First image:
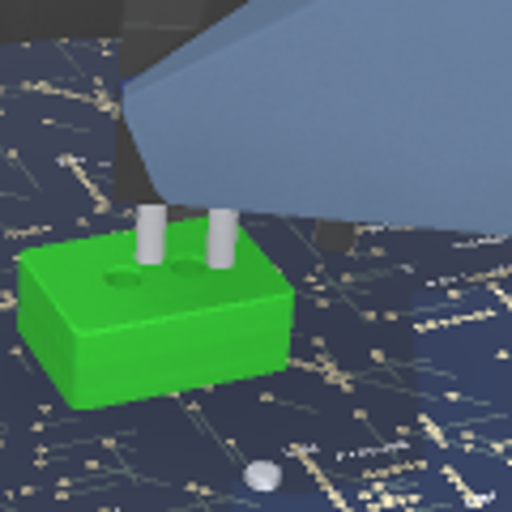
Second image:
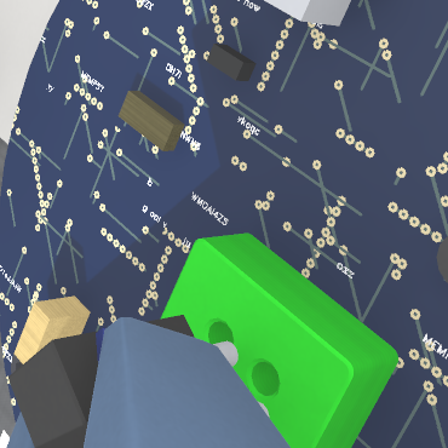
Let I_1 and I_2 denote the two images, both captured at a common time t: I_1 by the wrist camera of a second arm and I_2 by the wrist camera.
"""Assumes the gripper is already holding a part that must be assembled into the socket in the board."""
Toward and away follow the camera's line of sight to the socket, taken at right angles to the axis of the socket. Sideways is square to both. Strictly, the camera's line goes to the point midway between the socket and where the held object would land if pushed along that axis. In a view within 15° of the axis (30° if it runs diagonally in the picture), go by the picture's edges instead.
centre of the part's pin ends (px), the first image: (184, 260)
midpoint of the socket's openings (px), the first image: (156, 270)
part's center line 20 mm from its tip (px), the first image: (196, 100)
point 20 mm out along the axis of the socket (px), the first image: (167, 112)
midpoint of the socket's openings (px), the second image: (240, 358)
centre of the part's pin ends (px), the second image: (243, 383)
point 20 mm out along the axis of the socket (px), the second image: (129, 386)
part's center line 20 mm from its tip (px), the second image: (130, 415)
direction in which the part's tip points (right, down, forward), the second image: [0.74, 0.04, 0.67]
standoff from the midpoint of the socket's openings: 1.6 mm
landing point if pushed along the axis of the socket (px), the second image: (251, 381)
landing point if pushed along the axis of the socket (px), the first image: (183, 272)
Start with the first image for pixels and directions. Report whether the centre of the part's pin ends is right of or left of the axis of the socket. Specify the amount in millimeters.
3.1 mm right
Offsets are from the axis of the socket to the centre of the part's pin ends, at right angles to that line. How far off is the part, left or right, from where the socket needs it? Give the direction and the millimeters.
3.1 mm right
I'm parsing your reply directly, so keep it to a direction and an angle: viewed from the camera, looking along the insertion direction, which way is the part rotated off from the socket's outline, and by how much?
clockwise 25.2°
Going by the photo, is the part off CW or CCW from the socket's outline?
It's off 25.2° CW.
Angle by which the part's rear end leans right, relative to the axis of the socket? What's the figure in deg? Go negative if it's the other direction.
0.0
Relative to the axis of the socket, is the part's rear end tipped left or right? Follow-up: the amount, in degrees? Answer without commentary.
0.0 degrees
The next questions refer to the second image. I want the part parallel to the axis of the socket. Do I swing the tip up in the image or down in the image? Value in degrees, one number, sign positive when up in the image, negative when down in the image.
0.0
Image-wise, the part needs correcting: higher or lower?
Higher
